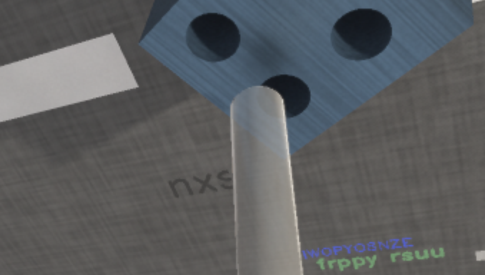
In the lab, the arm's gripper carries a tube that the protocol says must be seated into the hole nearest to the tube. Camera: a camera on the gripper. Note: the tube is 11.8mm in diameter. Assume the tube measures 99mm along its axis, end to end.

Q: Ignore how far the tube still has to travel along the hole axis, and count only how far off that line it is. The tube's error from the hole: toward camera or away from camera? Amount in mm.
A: Toward camera, 3.6 mm.
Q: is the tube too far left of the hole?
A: yes
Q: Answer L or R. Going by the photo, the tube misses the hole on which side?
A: L
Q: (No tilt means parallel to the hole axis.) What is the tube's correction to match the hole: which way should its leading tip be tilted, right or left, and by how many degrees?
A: Right, 10 degrees
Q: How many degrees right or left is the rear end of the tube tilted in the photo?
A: 10° right.
